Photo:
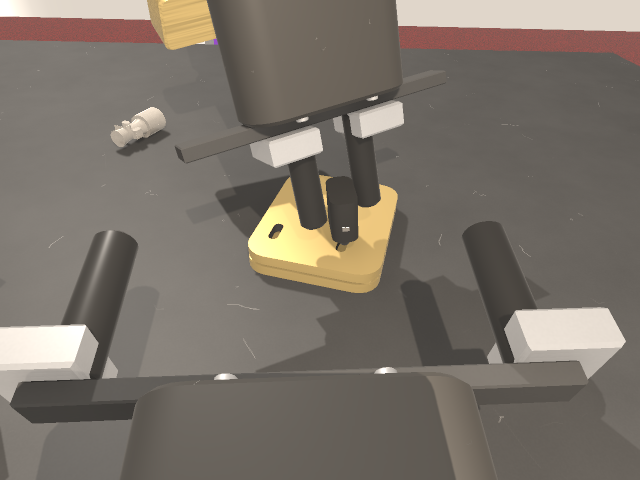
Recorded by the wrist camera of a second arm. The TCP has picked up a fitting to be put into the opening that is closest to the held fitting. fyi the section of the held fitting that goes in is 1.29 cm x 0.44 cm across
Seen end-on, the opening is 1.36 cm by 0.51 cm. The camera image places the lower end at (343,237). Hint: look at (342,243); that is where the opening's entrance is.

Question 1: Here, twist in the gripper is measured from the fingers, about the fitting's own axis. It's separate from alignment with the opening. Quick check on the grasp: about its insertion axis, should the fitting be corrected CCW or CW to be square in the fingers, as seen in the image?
CCW
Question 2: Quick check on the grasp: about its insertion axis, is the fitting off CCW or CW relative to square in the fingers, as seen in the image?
CW
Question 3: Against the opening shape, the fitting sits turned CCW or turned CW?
CCW
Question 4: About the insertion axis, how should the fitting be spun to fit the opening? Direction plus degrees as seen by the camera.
CW 20°
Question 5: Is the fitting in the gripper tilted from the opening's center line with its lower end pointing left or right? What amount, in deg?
6° right
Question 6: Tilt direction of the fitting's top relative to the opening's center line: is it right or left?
left
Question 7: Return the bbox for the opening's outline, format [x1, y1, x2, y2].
[335, 235, 349, 251]
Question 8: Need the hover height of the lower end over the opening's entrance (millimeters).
2.4
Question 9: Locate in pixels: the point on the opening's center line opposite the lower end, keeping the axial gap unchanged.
(342,239)
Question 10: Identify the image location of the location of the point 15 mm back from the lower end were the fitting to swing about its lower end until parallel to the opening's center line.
(345,212)
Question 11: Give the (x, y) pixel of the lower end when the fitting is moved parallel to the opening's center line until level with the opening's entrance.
(343,241)
